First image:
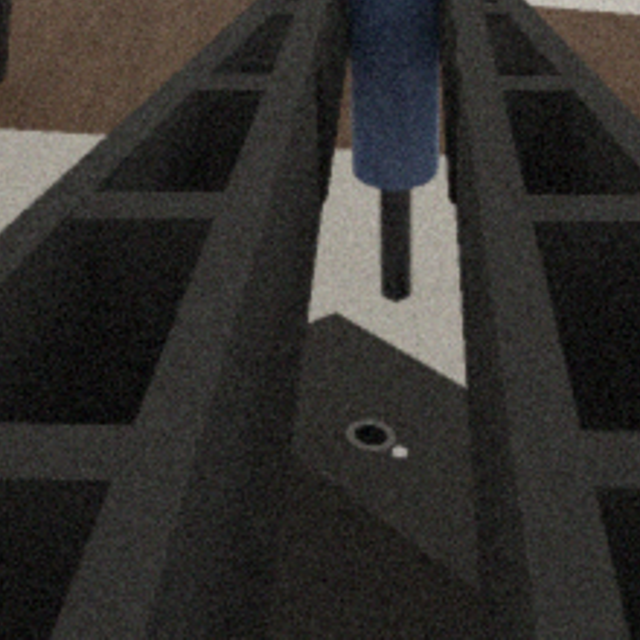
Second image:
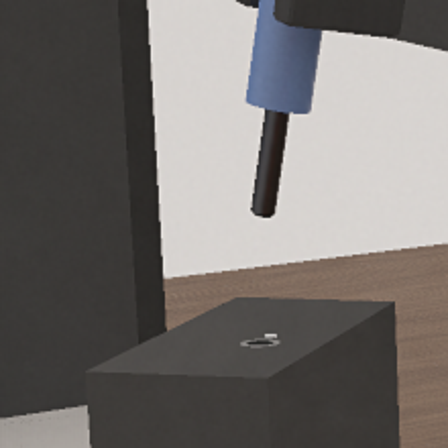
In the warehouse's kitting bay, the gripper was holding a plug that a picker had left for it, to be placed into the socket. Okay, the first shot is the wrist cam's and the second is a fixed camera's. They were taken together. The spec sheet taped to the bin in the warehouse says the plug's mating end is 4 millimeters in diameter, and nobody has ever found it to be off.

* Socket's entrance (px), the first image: (370, 435)
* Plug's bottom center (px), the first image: (396, 295)
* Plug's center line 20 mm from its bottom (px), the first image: (395, 153)
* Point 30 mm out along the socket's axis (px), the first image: (396, 219)
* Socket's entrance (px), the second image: (260, 343)
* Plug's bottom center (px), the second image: (262, 215)
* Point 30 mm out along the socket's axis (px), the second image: (251, 160)
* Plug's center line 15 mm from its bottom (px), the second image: (275, 125)
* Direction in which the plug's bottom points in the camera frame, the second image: [-0.18, 0.95, 0.27]
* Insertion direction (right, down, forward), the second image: [0.01, 0.97, 0.25]
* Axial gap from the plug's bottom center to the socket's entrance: 20.8 mm
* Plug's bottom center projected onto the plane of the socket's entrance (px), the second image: (268, 341)
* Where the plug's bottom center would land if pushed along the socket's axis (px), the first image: (378, 445)

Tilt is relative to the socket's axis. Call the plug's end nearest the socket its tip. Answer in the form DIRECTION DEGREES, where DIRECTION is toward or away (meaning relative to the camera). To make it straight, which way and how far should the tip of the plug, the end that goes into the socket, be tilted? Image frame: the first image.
toward 9

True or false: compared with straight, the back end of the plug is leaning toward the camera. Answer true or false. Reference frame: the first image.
true

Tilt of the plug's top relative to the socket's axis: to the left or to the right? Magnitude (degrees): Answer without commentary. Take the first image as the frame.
6° left

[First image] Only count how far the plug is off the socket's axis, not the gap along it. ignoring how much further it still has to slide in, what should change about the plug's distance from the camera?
make it farther

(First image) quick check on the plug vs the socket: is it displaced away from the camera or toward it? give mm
toward the camera, 1.8 mm

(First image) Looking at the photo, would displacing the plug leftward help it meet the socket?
Yes

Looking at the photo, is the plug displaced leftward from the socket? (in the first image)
No
